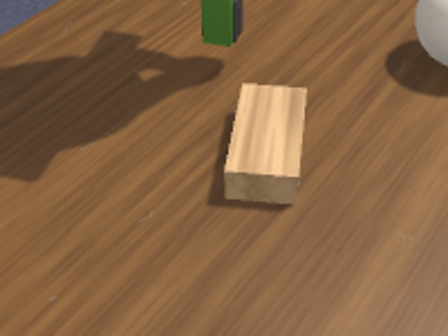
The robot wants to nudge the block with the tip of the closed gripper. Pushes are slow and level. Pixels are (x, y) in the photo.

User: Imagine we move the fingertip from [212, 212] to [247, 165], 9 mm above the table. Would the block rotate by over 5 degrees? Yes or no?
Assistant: No
